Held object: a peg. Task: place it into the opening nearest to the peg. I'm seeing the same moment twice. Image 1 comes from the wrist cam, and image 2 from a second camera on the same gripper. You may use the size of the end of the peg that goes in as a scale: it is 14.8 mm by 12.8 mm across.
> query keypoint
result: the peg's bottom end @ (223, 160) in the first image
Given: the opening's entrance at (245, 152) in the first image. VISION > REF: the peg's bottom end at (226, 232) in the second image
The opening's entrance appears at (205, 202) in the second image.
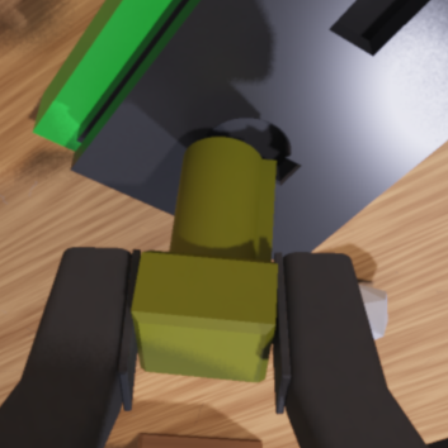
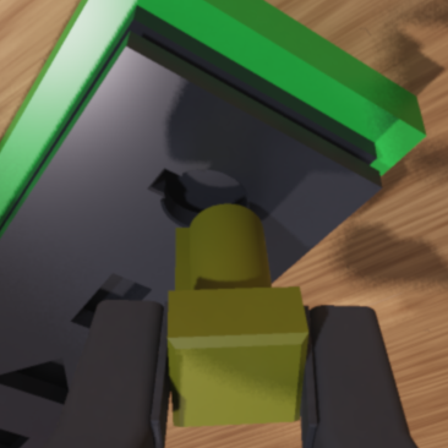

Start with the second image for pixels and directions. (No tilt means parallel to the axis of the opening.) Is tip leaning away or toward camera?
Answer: away
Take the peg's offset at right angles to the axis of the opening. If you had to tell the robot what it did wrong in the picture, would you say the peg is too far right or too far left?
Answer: I'd say it's too far right.
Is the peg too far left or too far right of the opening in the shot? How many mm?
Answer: Right, 3.9 mm
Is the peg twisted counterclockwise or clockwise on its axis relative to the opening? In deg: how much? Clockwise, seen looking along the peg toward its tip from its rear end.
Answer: counterclockwise, 33 degrees
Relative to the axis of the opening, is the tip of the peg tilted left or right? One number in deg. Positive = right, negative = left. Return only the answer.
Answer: -5
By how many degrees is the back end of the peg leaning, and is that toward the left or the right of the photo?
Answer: 5°, toward the right.
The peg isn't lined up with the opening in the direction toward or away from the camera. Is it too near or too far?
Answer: Too far
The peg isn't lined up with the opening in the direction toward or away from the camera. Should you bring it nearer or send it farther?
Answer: Nearer
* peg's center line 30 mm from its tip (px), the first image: (203, 336)
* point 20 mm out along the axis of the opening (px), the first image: (249, 246)
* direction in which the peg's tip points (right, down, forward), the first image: [0.10, -0.77, 0.64]
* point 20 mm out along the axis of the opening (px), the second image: (196, 296)
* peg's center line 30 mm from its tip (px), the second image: (236, 372)
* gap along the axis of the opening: 4.6 mm
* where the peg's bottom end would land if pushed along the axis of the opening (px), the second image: (227, 213)
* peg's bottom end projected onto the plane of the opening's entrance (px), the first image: (222, 141)
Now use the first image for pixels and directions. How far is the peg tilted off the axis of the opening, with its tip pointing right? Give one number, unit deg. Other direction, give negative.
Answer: 6
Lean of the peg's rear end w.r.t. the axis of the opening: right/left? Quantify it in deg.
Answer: left, 6 degrees
